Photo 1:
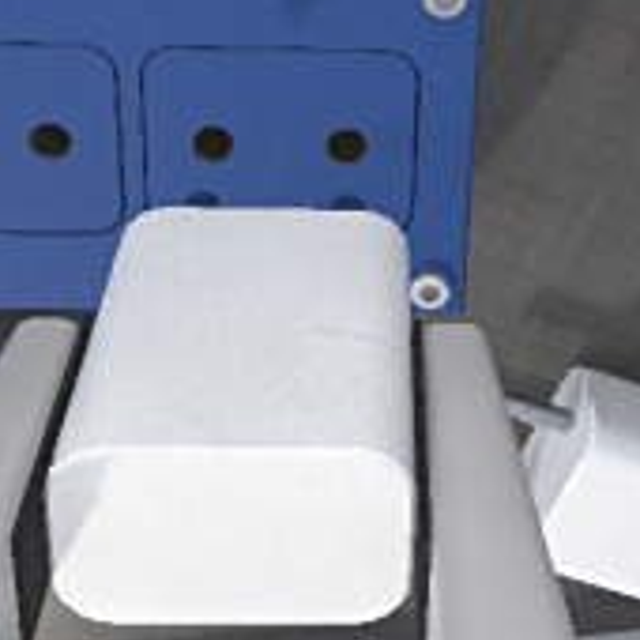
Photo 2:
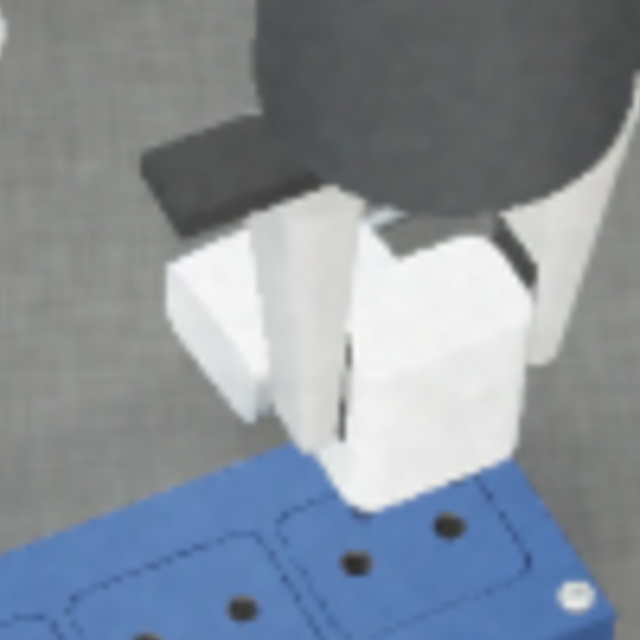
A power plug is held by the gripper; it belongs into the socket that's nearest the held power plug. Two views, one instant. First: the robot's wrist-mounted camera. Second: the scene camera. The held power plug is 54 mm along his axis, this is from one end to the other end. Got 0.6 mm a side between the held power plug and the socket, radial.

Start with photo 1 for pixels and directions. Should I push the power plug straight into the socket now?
Yes. It's lined up and straight, so push it straight in.
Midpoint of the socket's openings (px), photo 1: (280, 145)
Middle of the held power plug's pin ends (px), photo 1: (275, 204)
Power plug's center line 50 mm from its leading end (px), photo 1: (236, 504)
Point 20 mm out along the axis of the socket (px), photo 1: (269, 228)
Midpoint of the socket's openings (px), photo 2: (403, 544)
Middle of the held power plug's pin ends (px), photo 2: (409, 495)
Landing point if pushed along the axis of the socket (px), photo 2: (404, 543)
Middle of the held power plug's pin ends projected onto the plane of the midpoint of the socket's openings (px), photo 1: (283, 144)
